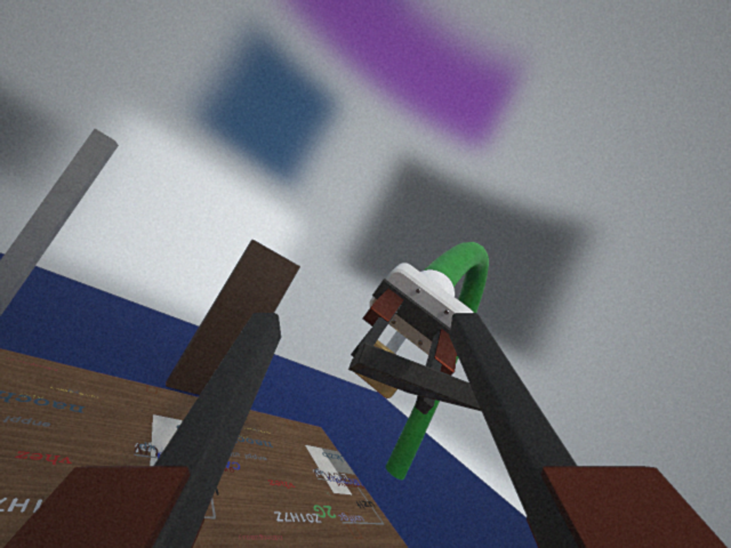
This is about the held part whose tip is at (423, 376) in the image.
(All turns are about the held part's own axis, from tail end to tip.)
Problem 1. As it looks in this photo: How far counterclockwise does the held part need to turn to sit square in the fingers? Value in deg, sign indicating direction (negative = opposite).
-17
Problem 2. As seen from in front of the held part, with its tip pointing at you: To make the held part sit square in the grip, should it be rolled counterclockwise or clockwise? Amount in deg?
Clockwise, 17°
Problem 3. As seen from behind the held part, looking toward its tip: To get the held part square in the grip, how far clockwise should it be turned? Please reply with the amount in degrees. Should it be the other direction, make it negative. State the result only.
-17
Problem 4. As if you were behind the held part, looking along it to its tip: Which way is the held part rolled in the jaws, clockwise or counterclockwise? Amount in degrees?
Clockwise, 17°
